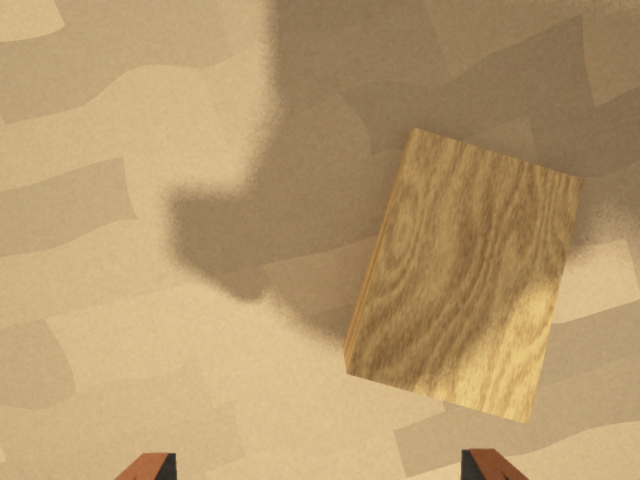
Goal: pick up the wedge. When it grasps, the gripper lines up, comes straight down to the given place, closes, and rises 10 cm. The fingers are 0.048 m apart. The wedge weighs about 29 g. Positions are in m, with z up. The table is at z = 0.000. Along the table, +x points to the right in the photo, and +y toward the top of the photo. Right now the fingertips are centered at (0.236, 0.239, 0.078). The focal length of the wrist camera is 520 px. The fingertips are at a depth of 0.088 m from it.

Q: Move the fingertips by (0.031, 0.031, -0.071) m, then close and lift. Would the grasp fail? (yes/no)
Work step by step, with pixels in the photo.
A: Open fingertips: (340, 233) and (502, 231)
Their height above the table: 0.007 m
Way in: a finger hits the wedge at (507, 246).
Answer: yes
